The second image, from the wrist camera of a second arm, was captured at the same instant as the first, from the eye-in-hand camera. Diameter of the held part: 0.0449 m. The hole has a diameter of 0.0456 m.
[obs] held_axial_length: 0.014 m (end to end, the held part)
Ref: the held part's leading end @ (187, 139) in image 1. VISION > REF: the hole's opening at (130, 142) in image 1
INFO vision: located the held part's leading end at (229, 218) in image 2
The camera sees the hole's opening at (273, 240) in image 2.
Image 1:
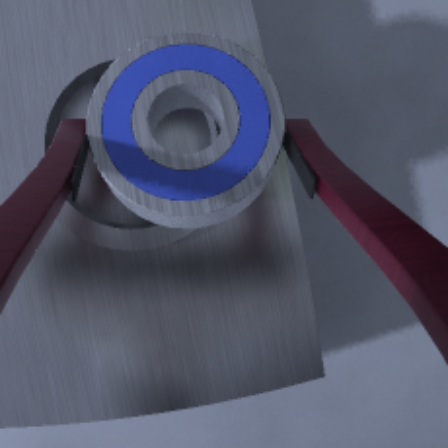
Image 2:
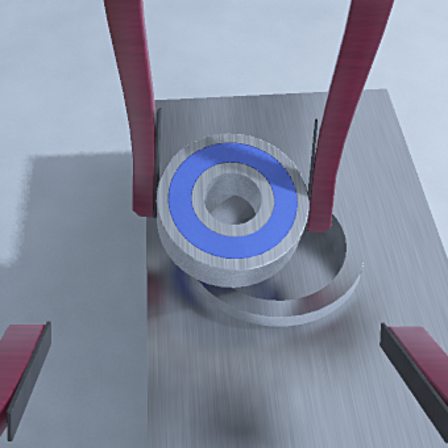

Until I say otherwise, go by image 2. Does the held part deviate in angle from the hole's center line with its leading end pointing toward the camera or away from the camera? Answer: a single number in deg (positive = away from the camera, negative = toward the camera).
15.4
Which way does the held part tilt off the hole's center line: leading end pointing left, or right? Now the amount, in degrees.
left, 4.6°
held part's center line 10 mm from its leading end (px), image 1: (186, 125)
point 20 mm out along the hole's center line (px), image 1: (127, 137)
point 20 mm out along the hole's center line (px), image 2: (277, 198)
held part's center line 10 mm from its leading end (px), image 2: (231, 204)
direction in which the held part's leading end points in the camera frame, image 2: [-0.01, 0.47, 0.88]
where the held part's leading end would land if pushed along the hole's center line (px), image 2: (228, 236)
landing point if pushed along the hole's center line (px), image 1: (185, 141)
